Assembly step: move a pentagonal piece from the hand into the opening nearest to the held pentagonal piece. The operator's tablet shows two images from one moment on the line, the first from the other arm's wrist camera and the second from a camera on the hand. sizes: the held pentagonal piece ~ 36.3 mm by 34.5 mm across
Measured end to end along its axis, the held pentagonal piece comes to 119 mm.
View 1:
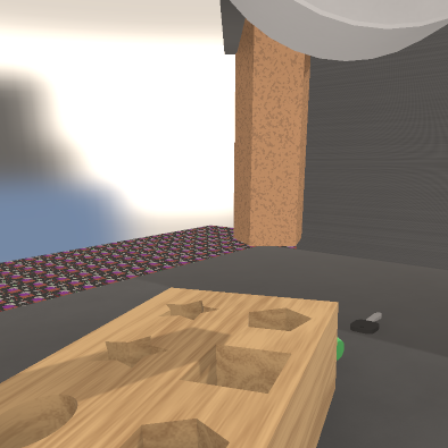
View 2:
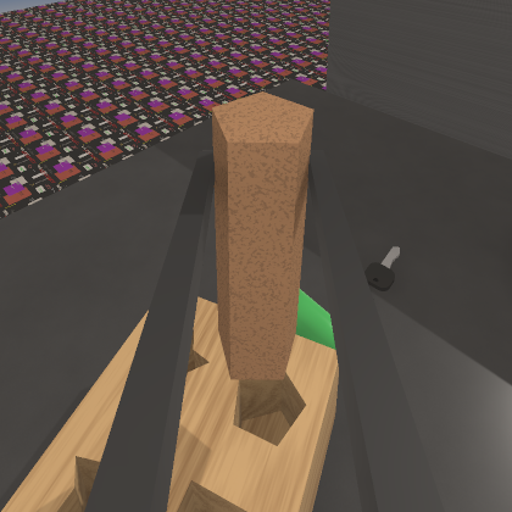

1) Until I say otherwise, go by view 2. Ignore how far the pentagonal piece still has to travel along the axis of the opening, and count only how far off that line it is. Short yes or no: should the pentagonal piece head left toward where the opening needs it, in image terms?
No

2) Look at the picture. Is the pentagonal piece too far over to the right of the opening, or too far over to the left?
left

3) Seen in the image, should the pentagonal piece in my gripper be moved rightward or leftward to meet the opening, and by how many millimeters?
Rightward, 4.3 mm

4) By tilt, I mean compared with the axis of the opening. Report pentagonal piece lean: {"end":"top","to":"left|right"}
{"end":"top","to":"right"}

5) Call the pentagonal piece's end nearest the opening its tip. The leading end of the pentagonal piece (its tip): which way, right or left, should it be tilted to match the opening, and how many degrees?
Right, 2°

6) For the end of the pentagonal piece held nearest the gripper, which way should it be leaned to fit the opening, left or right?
left

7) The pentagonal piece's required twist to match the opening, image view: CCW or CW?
CW

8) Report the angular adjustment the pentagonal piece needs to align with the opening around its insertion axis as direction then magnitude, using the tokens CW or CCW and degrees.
CW 23
